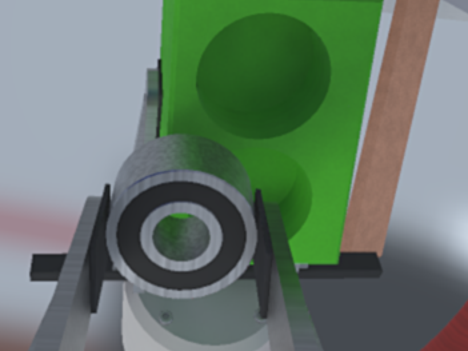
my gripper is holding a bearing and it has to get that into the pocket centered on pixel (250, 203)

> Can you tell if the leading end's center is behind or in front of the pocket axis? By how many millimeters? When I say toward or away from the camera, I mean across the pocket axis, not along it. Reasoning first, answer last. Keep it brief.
Leading end at [182, 195], pocket at [250, 203]
Gap along the axis ≈ 9.7 mm
Pushed straight in, it lands at [179, 172]
Its miss has a component of 45.6 px toward the viewer
Scale that way ≈ 3.52 px/mm
Offset = 45.6 / 3.52 = 13.0 mm
Answer: In front, 13.0 mm
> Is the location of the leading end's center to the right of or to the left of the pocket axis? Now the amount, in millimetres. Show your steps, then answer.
Leading end at [182, 195], pocket at [250, 203]
Gap along the axis ≈ 9.7 mm
Pushed straight in, it lands at [179, 172]
Its miss has a component of 62.1 px to the left
Scale that way ≈ 4.11 px/mm
Offset = 62.1 / 4.11 = 15.1 mm
Answer: Left, 15.1 mm
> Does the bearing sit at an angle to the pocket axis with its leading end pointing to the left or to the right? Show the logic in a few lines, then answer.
Leading end at [182, 195]
10 mm back along its center line: [181, 222]
If it were straight, that would be at [186, 223]
The difference has a component of 4.3 px to the left
At about 4.79 px/mm, that's 4.3 / 4.79 = 0.9 mm
Its rear end leans asin(0.9 / 10) = 5° that way, so its leading end points to the right
Answer: Right
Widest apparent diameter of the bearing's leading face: 137 px
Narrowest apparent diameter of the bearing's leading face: 118 px
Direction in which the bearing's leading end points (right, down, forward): [0.01, -0.33, 0.94]
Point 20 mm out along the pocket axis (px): [266, 257]
